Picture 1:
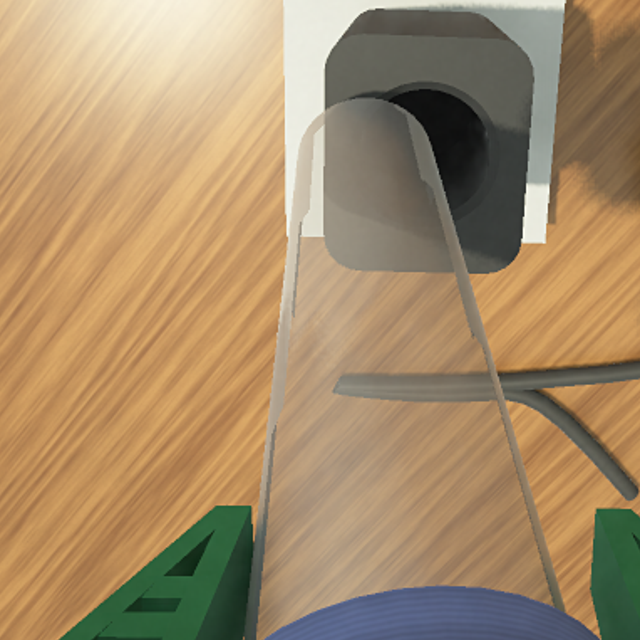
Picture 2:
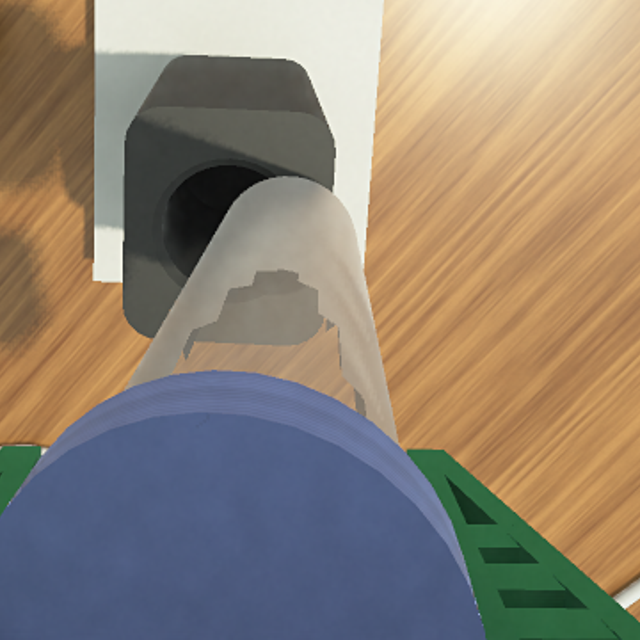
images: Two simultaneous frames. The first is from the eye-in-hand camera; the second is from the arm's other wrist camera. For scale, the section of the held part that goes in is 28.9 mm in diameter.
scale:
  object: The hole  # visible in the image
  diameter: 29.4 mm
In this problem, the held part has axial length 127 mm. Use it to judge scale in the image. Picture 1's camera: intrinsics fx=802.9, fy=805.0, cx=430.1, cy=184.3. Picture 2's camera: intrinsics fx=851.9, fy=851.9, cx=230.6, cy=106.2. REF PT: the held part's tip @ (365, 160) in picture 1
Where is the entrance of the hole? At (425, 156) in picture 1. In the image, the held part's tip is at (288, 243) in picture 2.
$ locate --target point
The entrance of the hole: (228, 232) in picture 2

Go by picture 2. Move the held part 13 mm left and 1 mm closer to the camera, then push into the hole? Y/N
No. Tilt the held part's rear end 4° right and 8° farther from the camera, pivoting on its tip. Then make that move, and guide it straight in.
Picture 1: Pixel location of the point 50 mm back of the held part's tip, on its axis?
(376, 282)
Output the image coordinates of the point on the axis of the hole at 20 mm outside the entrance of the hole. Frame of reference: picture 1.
(426, 181)
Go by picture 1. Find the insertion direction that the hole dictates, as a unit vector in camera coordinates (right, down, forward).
[-0.03, -0.28, 0.96]
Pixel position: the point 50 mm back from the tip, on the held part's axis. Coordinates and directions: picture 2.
(276, 314)
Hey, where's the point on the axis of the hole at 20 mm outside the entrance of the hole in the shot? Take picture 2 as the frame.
(225, 267)
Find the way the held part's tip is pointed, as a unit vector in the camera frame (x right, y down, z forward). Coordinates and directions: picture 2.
[0.10, -0.06, 0.99]
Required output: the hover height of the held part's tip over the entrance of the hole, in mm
5 mm
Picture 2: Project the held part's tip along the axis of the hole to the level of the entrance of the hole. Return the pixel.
(287, 234)
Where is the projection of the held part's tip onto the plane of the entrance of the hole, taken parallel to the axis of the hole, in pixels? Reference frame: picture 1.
(366, 154)
